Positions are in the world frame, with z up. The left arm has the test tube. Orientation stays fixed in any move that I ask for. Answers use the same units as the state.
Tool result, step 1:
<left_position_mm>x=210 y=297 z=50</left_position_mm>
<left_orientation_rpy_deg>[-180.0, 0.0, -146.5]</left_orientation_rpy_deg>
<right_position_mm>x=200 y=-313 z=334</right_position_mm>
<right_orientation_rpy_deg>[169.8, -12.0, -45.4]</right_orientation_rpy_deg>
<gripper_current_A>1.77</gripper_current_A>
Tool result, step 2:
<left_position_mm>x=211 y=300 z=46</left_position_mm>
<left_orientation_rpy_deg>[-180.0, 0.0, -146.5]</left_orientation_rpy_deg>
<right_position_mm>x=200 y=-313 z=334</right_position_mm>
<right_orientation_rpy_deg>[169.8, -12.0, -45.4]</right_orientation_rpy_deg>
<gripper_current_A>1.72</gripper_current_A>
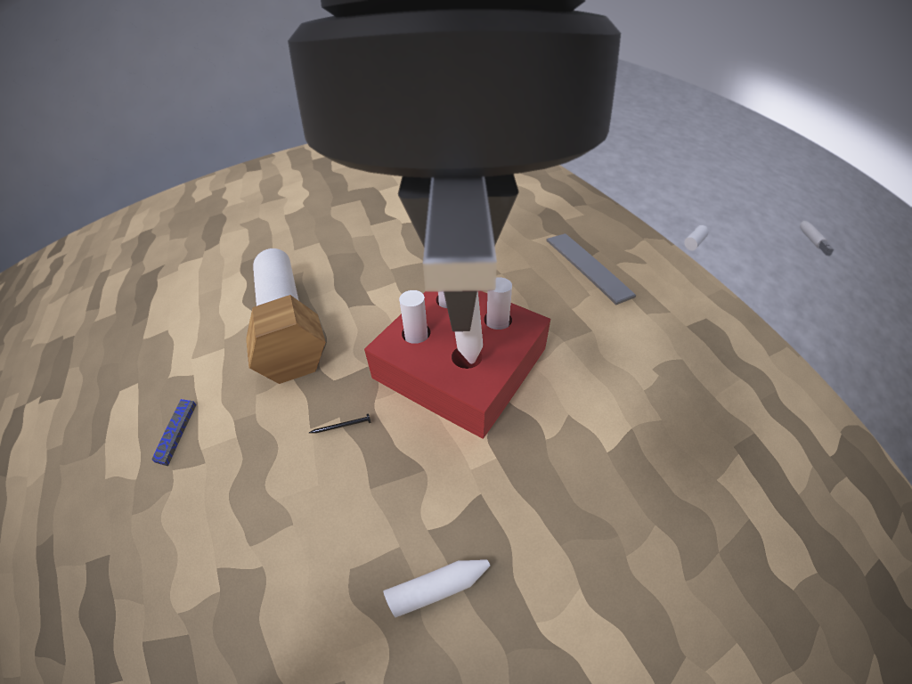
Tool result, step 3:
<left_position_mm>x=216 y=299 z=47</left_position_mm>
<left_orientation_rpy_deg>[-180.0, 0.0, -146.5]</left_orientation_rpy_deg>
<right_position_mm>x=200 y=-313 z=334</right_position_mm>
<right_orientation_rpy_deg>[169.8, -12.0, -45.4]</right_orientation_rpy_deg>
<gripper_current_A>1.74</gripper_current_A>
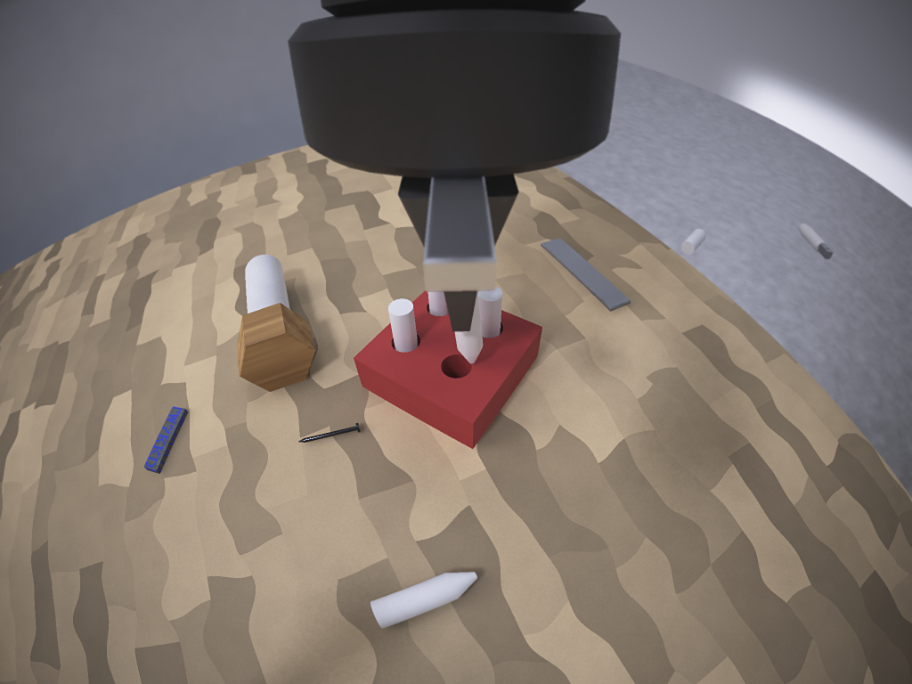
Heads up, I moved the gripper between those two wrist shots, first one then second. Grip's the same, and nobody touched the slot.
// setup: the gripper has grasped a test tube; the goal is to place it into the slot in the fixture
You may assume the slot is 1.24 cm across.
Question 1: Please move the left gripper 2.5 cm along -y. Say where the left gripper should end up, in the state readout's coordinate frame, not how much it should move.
x=216 y=274 z=47
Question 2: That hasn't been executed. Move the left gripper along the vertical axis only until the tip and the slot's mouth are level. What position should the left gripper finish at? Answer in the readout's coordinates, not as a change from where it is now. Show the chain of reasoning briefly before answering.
Now at x=216 y=299 z=47
Move by x=0 y=0 z=-2
x: 216 + 0 = 216
y: 299 + 0 = 299
z: 47 - 2 = 45
Final answer: x=216 y=299 z=45
